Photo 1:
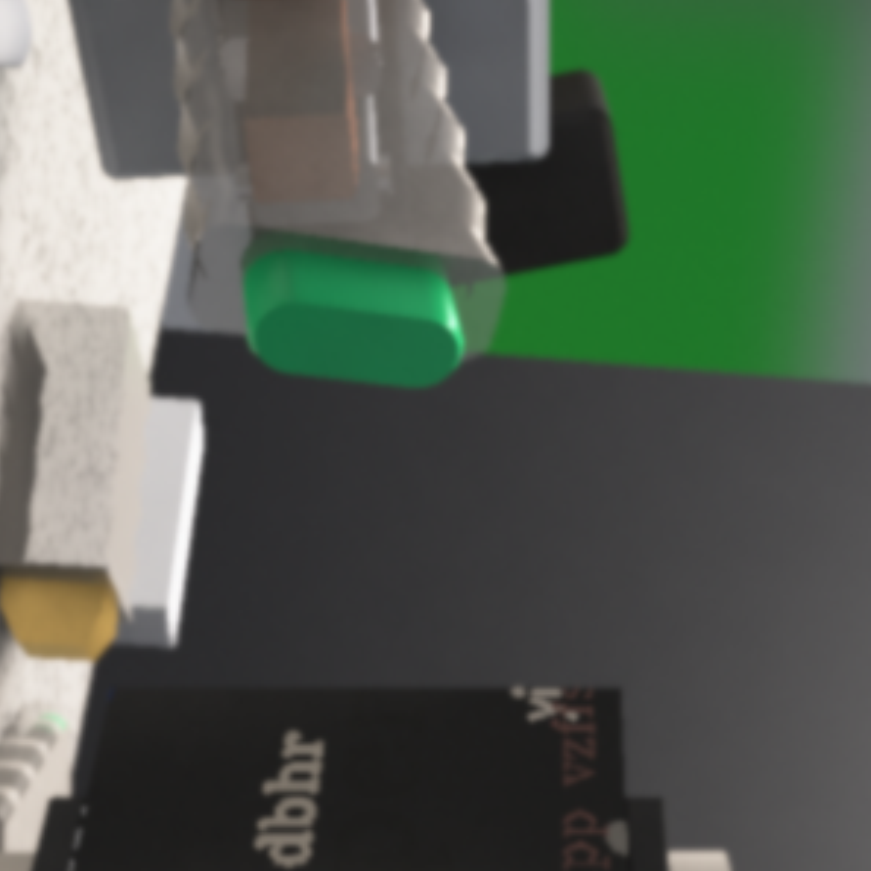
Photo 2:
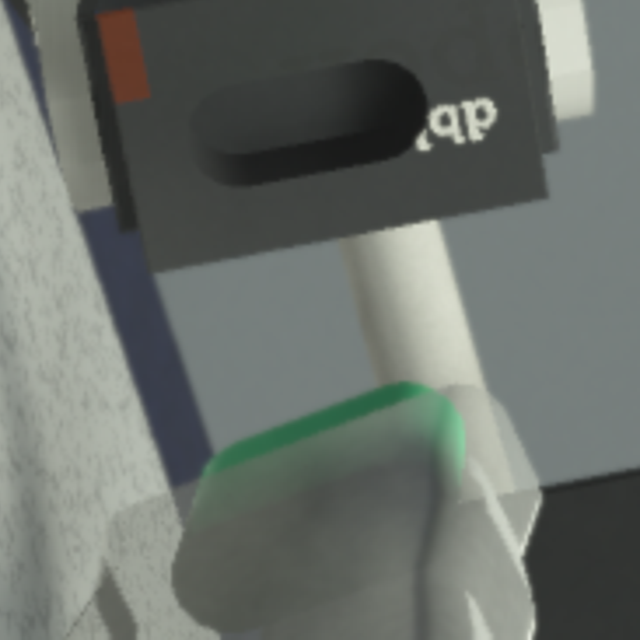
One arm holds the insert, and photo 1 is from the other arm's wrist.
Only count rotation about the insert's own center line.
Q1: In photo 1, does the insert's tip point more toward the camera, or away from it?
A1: Toward

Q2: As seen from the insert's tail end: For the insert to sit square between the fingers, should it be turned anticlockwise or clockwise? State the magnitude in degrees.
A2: Clockwise, 15 degrees

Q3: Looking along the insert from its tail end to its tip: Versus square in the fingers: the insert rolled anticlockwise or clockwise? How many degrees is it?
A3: Anticlockwise, 15 degrees

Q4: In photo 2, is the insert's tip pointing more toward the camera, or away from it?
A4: Away
